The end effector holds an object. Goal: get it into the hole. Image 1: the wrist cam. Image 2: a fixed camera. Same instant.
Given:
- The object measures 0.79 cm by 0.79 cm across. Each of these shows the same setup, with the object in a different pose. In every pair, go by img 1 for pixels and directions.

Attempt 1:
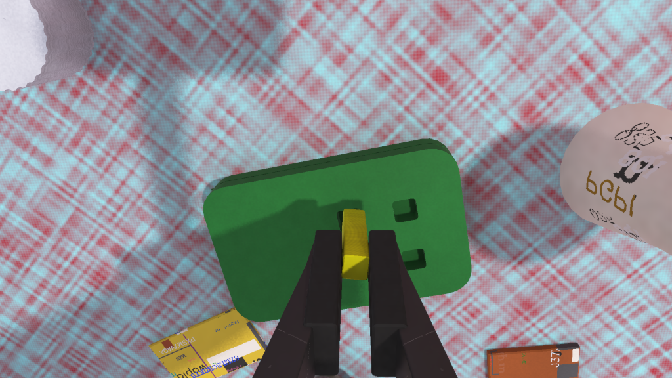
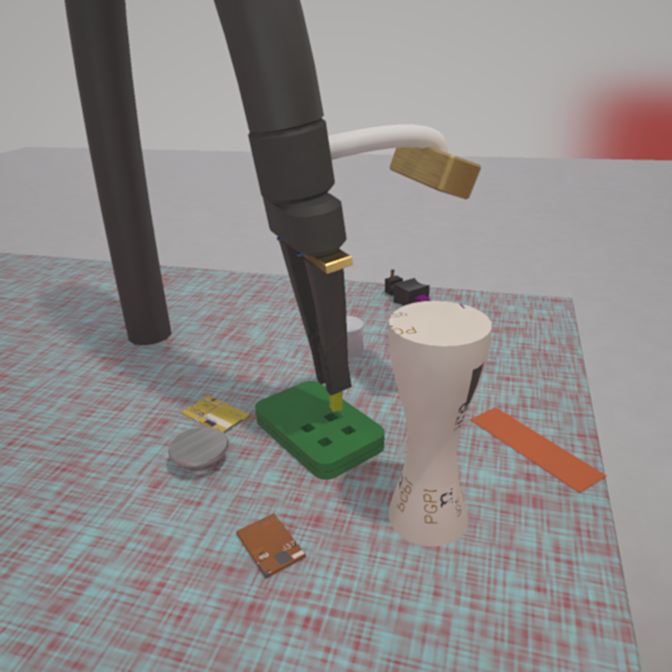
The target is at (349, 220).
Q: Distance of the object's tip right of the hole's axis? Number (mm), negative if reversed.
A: 1.4
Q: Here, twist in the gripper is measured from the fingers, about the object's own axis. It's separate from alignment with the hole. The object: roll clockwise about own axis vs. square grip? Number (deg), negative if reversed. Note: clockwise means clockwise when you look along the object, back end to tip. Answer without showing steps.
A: 5.5
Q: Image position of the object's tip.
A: (353, 218)
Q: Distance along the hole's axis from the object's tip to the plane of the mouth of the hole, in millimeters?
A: 7.7 mm

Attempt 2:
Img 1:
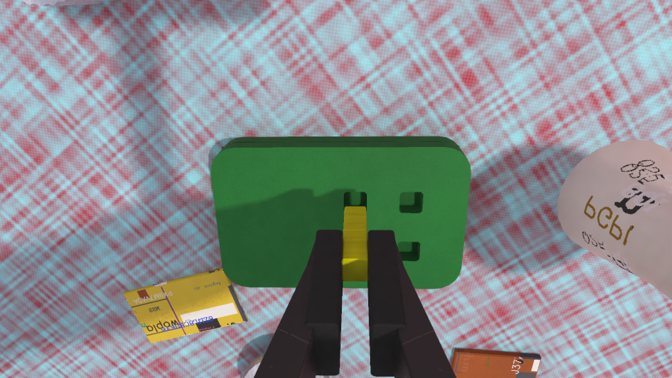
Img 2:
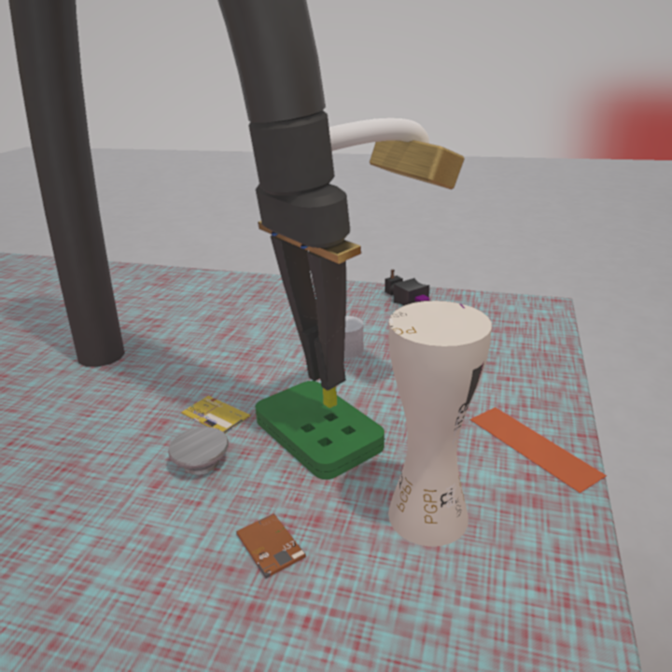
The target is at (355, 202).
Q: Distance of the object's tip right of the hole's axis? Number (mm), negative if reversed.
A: 0.0
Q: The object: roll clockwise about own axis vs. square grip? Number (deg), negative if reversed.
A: 0.0
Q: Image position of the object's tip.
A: (355, 215)
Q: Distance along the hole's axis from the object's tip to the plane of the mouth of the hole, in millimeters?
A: 11.8 mm

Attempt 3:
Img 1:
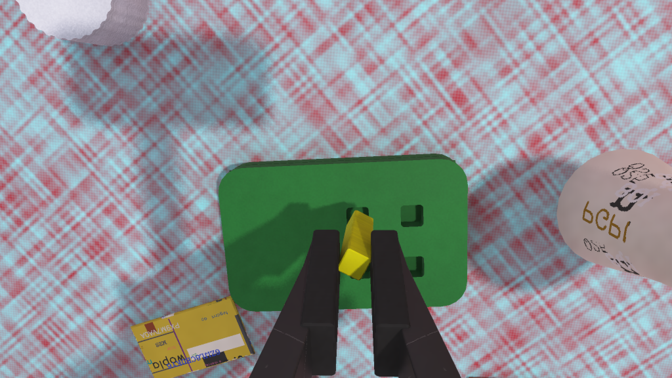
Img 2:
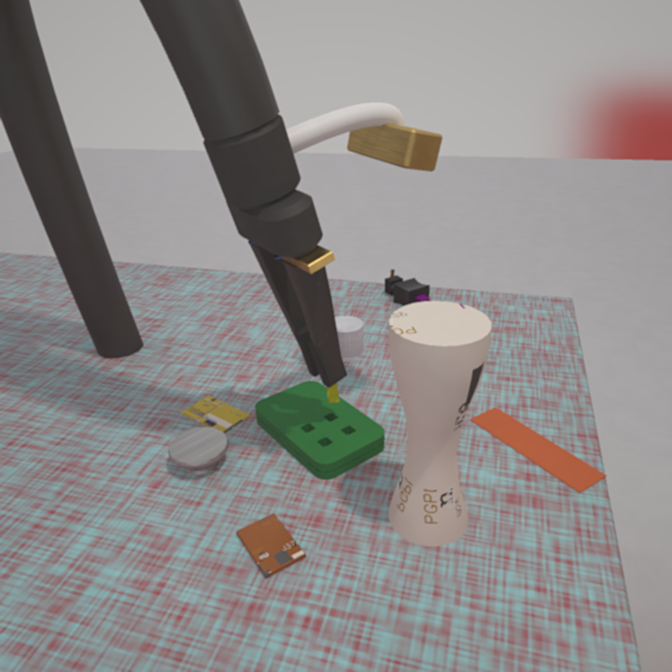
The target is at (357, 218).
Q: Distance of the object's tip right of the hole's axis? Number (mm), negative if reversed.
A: 0.8
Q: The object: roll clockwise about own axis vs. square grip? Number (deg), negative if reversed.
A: 27.1
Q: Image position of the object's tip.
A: (359, 222)
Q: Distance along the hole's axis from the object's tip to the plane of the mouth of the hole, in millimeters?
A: 15.2 mm

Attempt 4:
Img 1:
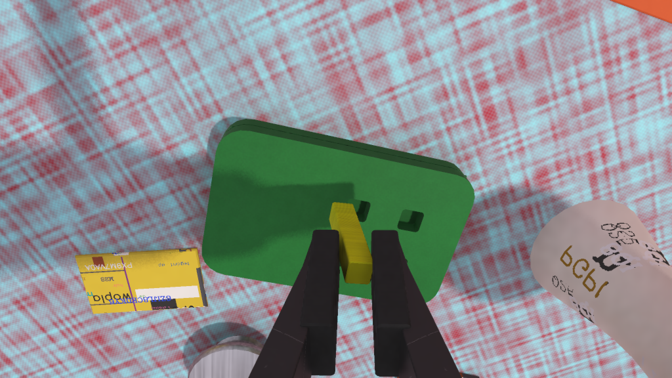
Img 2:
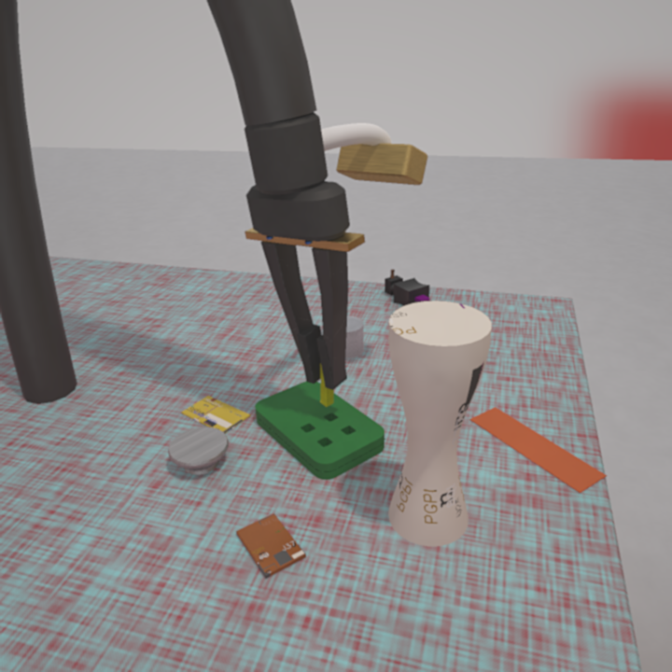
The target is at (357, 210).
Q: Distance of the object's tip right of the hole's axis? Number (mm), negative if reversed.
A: -6.0
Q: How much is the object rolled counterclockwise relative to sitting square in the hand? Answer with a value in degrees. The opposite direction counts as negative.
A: -11.4
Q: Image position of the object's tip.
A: (341, 212)
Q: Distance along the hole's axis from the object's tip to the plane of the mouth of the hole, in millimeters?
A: 8.4 mm

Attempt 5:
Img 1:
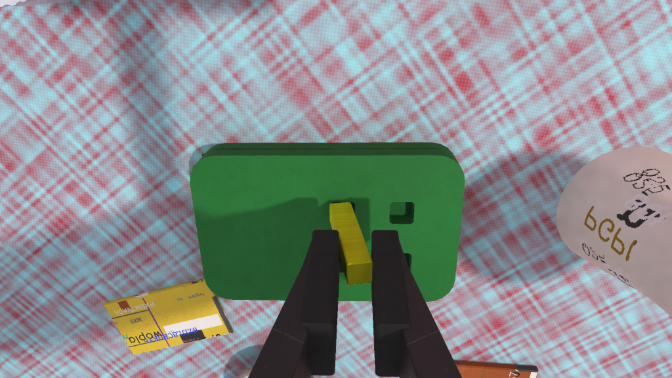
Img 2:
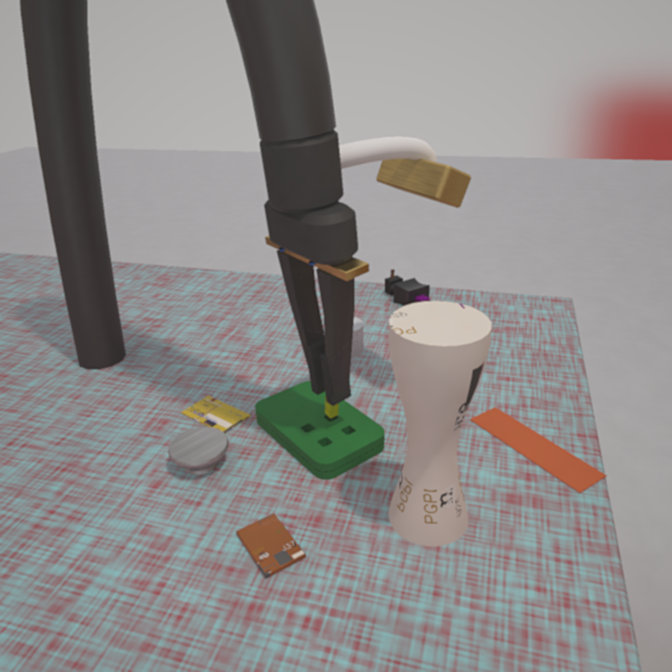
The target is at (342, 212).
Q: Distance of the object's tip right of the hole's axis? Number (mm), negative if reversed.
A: -1.0
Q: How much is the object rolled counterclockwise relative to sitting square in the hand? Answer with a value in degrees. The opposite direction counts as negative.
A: -0.3
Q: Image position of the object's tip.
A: (340, 211)
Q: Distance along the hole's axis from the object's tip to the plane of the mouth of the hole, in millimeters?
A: 2.0 mm

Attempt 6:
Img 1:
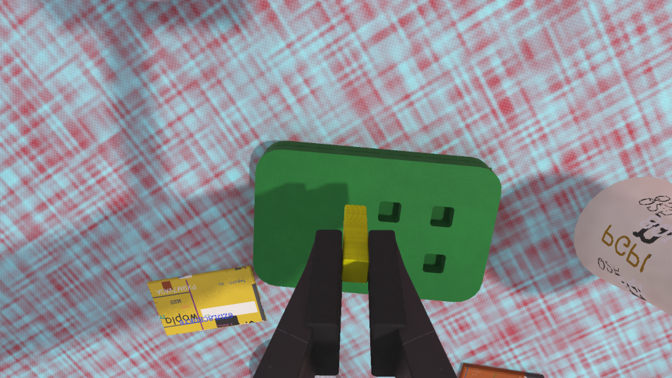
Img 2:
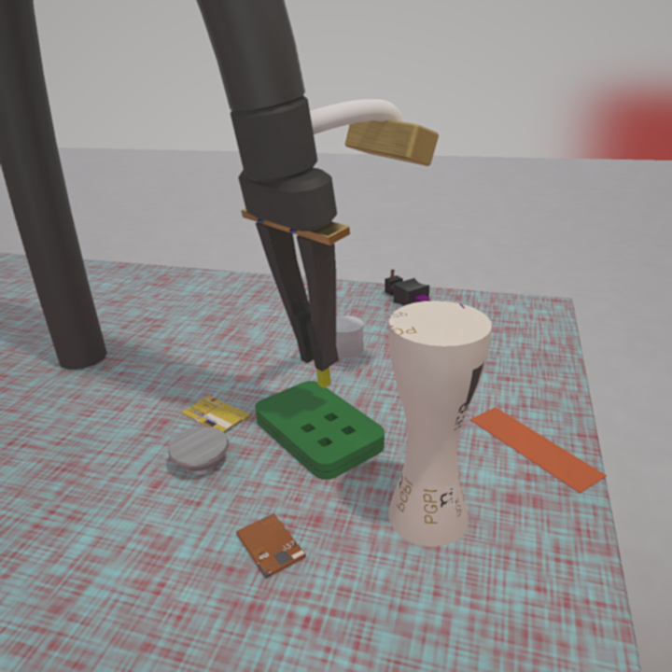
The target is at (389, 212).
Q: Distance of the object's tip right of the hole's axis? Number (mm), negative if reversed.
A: -13.4
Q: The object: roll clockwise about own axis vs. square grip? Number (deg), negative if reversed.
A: 4.2
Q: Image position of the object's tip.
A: (354, 214)
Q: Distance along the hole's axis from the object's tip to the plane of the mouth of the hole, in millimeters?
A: 20.0 mm
